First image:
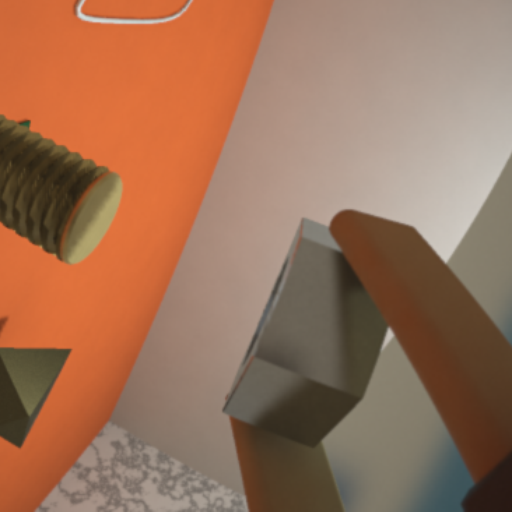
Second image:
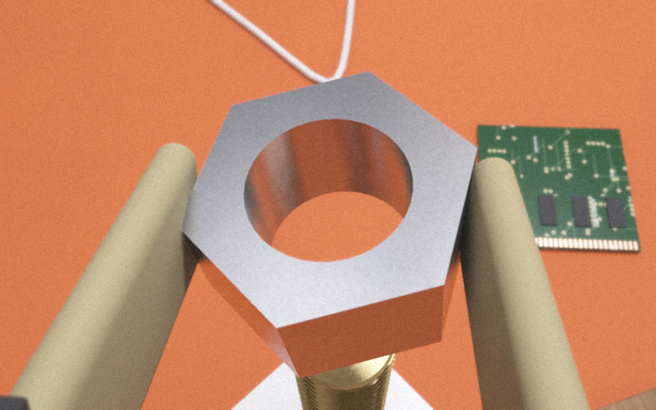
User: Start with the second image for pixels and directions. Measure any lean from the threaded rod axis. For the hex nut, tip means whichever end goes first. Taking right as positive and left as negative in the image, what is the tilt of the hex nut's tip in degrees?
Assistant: 5°
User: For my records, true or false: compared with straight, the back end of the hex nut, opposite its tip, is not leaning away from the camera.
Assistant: False
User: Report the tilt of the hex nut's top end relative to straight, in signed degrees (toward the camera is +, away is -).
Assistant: -3°
